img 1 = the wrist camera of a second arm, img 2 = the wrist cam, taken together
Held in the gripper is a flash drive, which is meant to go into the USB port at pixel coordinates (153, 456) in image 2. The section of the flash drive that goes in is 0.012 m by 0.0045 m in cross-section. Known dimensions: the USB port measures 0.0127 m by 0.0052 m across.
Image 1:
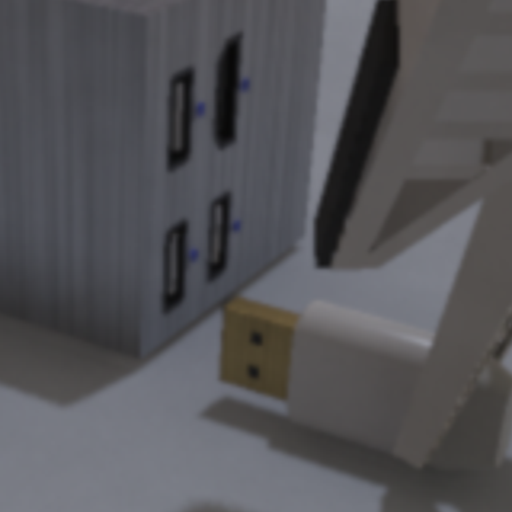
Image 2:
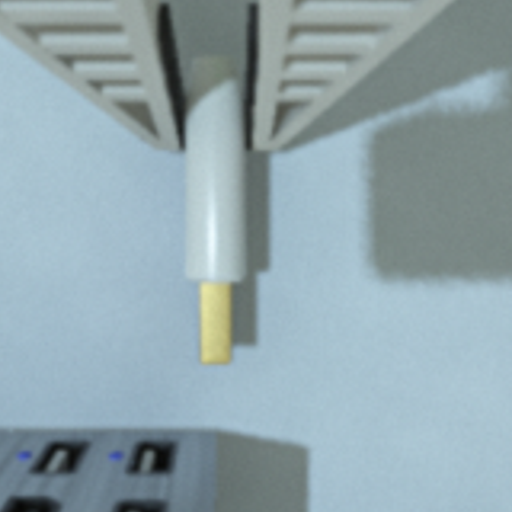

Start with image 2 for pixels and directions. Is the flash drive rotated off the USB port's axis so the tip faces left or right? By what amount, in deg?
Right, 0.7°
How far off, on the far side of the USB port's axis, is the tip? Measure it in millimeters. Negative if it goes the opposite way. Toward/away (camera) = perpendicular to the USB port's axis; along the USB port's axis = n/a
+3.2
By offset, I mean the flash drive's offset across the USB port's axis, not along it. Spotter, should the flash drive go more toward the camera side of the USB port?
Yes
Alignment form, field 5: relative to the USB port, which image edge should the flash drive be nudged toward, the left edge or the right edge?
Left edge
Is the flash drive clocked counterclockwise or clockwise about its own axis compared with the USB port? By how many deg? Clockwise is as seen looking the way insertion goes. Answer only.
Clockwise, 1.1°
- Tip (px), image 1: (227, 338)
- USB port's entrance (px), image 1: (174, 267)
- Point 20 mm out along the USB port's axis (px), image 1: (292, 302)
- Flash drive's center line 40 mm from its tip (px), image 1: (490, 418)
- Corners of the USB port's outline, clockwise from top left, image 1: (167, 234), (185, 222), (182, 298), (164, 311)
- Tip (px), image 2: (216, 355)
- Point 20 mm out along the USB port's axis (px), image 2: (152, 323)
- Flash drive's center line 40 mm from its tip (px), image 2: (215, 80)
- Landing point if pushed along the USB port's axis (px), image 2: (215, 449)
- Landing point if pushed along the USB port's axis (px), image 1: (141, 311)
